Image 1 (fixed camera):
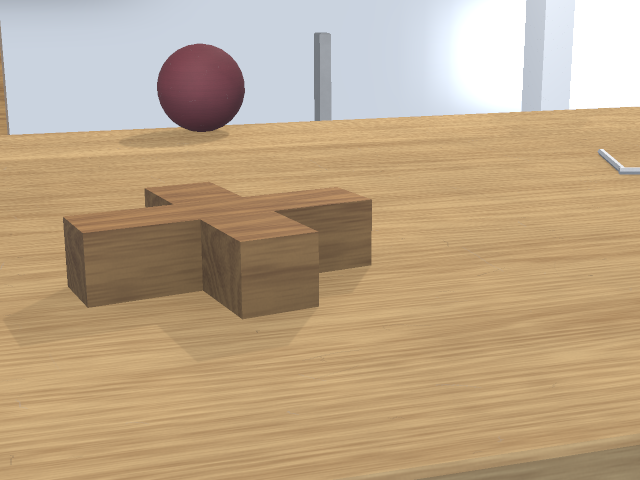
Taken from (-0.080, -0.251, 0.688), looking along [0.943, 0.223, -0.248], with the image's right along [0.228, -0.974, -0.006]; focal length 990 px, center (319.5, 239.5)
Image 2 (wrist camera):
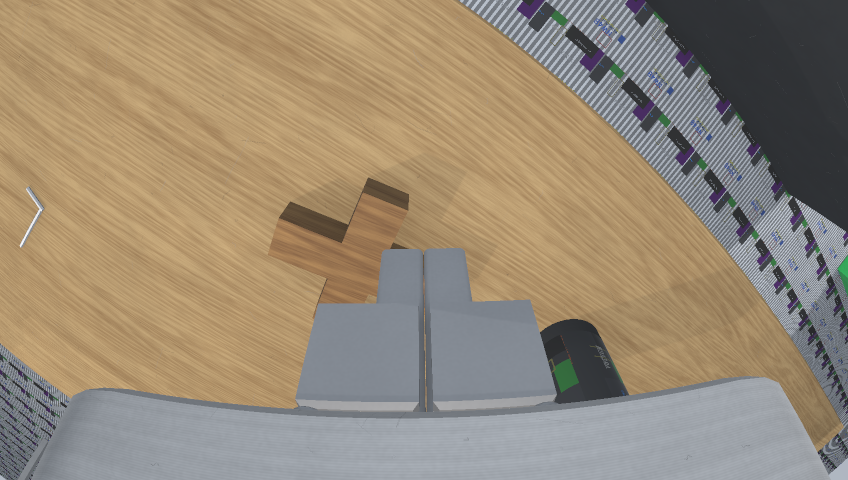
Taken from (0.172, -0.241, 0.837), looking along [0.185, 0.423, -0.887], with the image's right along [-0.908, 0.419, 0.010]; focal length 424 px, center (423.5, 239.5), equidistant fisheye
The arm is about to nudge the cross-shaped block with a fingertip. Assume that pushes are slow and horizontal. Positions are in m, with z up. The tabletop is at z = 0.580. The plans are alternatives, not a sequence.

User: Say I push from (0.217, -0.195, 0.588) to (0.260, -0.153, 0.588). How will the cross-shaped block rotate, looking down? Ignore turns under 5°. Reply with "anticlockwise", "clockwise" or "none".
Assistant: anticlockwise

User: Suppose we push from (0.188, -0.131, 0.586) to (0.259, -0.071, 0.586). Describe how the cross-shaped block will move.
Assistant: It slides, and turns clockwise by about 50° (seen from above).
